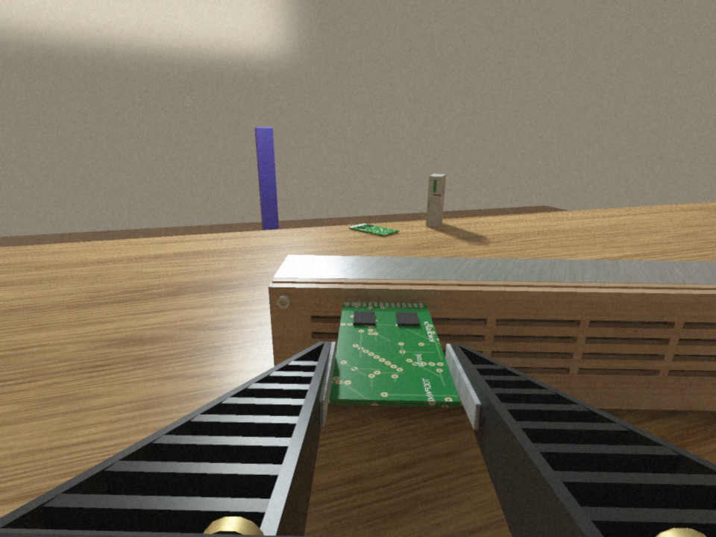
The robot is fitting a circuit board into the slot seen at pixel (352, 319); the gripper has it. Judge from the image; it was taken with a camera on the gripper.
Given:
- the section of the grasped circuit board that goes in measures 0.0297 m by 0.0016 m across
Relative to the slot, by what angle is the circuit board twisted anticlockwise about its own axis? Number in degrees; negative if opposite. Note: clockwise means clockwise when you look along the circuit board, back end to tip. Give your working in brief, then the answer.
Across its tip, its midline runs from [343, 303] to [425, 304]
Matched to the slot, that would run from [343, 303] to [425, 304]
So it's rolled about 0°
Answer: 0

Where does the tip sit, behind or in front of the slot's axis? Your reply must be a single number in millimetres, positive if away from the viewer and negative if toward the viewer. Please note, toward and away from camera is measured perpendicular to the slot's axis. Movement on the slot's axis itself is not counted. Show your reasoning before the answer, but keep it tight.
Tip at [384, 304], slot at [352, 319]
Gap along the axis ≈ 1.5 mm
Pushed straight in, it lands at [384, 302]
Its miss has a component of 17.0 px toward the viewer
Scale that way ≈ 2.47 px/mm
Offset = 17.0 / 2.47 = 6.9 mm
Answer: -6.9

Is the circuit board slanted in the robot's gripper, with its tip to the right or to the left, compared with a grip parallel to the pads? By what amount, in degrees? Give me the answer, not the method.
0 degrees

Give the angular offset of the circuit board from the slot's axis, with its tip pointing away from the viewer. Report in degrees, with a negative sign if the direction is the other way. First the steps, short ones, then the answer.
If it were straight, the circuit board would be seen about 24° from end-on
It's seen about 24° from end-on
Its back end leans 24 - 24 = 0°
Answer: 0

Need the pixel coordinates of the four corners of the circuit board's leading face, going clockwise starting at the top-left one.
[343, 301], [425, 302], [425, 306], [343, 305]

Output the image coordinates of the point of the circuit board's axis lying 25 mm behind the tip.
[388, 338]

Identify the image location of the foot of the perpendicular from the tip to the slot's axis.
[352, 321]

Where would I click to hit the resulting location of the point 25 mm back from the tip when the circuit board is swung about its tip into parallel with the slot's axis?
[388, 338]
